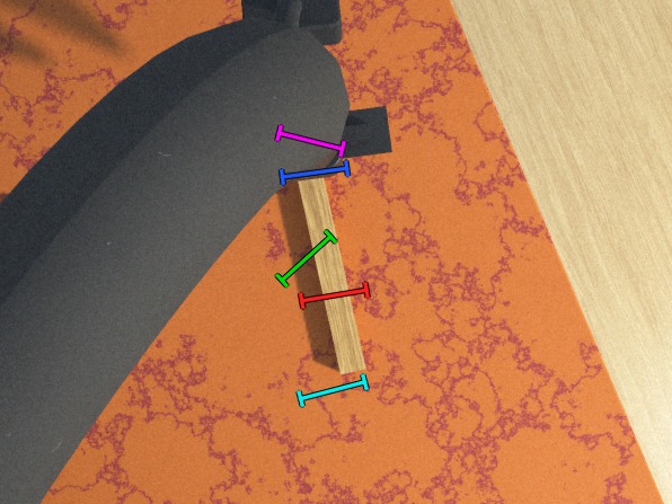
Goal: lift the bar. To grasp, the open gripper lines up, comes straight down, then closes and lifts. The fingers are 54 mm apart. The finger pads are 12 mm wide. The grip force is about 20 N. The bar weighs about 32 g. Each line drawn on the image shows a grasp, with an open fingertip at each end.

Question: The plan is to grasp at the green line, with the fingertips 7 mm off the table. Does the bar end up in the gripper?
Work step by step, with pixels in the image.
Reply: Open fingertips: [281, 280] and [330, 236]
Way in: a finger hits the bar at [336, 236].
Answer: No
